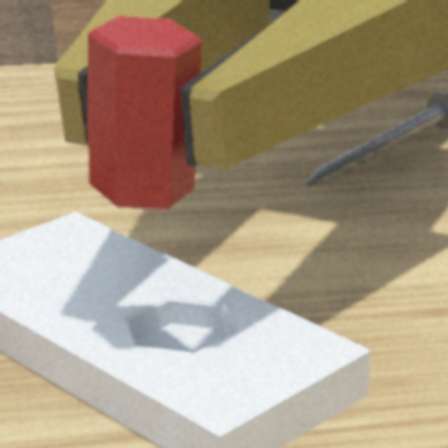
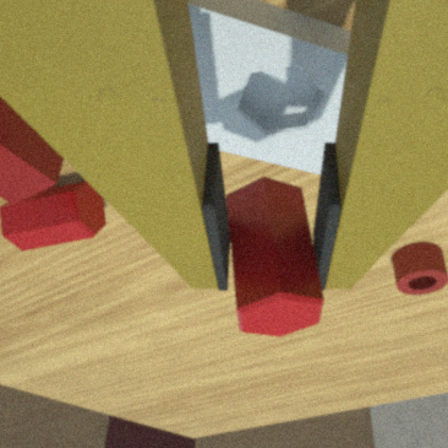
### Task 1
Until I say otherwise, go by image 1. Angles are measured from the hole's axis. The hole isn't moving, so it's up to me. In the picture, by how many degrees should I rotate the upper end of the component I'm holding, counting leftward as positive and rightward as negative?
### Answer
5°
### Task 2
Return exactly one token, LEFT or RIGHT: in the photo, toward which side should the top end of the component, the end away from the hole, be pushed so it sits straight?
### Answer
LEFT
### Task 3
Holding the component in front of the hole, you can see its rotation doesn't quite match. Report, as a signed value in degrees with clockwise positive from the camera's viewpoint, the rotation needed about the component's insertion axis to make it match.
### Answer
+20 degrees
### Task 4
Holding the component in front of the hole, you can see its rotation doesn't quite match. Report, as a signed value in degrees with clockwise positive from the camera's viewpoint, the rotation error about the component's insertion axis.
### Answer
-20 degrees
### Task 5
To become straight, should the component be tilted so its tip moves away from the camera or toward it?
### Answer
It should be tilted so its tip moves toward the camera.
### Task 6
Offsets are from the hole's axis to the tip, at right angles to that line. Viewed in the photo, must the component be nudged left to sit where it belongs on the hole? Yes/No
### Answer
No
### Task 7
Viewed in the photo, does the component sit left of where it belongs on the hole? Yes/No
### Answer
Yes
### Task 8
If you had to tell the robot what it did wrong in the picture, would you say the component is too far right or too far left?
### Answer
I'd say it's too far left.
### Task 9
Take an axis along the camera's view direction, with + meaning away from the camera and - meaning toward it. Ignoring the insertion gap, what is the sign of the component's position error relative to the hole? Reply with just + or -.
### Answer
-
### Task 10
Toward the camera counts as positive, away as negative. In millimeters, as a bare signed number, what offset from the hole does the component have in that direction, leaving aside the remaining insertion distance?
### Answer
0.9
